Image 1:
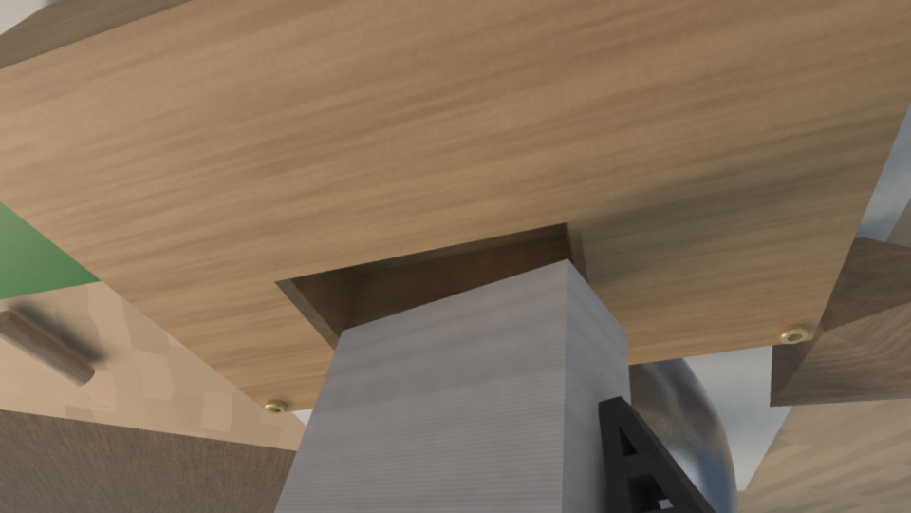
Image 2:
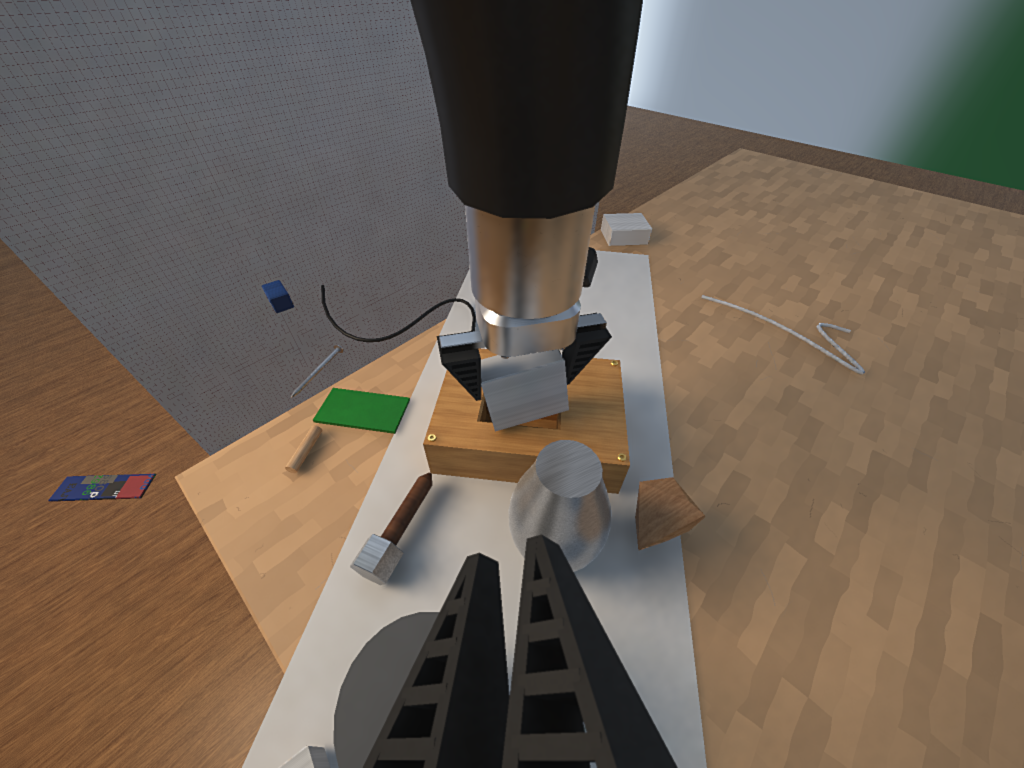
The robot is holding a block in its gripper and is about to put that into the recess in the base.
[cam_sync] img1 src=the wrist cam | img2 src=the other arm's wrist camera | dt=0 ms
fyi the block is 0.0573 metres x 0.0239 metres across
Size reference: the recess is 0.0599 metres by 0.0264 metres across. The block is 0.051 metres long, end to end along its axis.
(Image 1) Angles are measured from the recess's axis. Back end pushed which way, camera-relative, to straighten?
Toward the camera.

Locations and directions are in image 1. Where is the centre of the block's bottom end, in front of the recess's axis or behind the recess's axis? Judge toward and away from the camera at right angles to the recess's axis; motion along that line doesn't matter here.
Behind

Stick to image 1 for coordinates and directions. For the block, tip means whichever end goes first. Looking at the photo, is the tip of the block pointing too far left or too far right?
It's pointing too far right.

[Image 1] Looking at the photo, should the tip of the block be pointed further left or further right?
It should be pointed further left.

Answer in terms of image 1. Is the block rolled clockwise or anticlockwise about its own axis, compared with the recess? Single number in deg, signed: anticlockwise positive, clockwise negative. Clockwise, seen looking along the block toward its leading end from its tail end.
20

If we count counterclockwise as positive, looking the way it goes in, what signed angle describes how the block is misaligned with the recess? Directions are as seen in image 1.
20°

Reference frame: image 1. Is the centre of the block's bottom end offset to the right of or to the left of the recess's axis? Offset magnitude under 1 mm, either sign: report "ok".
Right

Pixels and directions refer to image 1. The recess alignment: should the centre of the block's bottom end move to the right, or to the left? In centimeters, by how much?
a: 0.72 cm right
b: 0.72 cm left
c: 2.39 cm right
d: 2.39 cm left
b

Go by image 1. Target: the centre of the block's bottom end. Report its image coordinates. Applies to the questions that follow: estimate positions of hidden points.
[472, 328]

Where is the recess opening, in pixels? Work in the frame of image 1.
[439, 298]

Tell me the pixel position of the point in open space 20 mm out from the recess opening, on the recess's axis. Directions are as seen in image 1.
[436, 381]

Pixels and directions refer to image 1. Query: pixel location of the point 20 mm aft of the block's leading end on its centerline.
[456, 417]

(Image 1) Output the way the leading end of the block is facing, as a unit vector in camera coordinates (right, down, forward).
[0.17, -0.74, 0.65]

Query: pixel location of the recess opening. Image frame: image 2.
[520, 410]

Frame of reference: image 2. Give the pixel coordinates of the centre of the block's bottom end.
[528, 410]

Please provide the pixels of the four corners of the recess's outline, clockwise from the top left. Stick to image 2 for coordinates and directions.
[485, 394], [559, 401], [557, 427], [479, 419]

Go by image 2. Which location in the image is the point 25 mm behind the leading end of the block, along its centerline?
[523, 387]

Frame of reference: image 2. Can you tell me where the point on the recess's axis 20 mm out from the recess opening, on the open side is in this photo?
[520, 393]

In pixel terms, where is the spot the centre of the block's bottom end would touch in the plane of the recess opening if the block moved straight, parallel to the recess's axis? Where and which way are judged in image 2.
[527, 415]

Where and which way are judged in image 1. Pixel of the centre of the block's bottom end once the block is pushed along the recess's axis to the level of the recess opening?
[471, 304]
